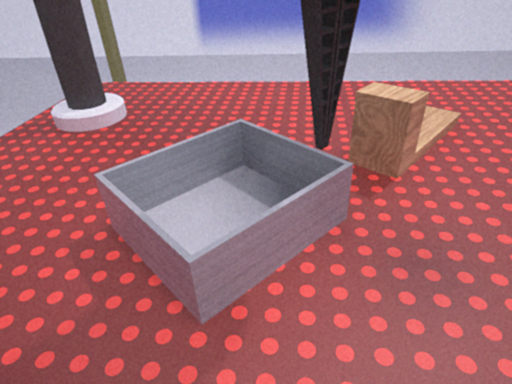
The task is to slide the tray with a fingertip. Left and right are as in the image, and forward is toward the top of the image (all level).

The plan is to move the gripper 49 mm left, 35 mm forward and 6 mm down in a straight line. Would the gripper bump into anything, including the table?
No
